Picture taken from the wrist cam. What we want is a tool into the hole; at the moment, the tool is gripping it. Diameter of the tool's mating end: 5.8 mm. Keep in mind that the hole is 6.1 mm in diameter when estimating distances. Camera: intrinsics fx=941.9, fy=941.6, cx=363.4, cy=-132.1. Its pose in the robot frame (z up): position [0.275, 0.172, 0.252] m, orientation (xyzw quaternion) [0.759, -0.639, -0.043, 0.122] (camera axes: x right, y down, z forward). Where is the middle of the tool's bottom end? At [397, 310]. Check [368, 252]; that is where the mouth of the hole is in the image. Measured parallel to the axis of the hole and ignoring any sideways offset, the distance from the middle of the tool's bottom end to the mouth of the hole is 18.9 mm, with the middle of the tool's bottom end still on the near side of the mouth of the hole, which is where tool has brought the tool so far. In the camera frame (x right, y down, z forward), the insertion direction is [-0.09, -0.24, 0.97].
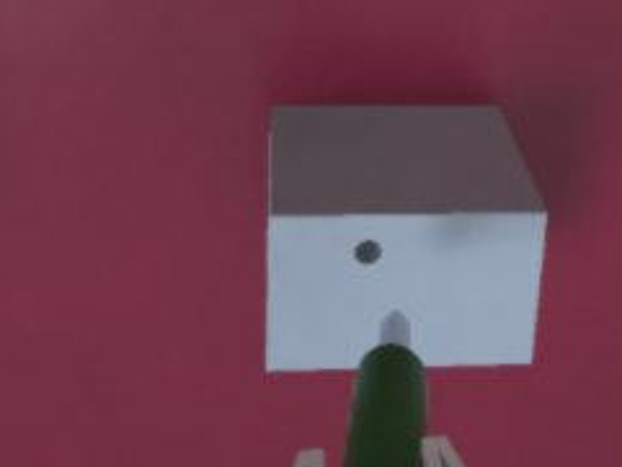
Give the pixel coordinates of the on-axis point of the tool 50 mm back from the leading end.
[386, 446]

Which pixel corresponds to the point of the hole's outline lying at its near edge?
[366, 240]

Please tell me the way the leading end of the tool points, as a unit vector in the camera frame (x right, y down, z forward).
[0.07, 0.07, 1.00]

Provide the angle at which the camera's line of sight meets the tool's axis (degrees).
21°

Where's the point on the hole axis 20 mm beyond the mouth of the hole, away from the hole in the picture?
[377, 315]

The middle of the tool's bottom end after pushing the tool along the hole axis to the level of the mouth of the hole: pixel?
[386, 251]

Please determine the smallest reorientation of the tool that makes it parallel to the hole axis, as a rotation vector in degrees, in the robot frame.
[12, -16, 0]

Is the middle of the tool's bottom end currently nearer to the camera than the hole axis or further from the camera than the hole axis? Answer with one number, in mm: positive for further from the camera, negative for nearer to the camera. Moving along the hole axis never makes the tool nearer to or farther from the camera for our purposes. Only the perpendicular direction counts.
+1

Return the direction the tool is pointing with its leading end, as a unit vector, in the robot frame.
[-0.27, -0.21, -0.94]

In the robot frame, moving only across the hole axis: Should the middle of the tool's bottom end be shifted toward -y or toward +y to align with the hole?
+y

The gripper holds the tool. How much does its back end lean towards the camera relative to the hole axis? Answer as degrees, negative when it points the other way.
+19

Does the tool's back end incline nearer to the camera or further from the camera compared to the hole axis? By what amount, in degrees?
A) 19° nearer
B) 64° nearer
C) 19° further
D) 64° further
A

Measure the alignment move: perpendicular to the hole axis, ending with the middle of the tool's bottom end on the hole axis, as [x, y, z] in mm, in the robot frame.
[-0.7, 4.0, 0.0]
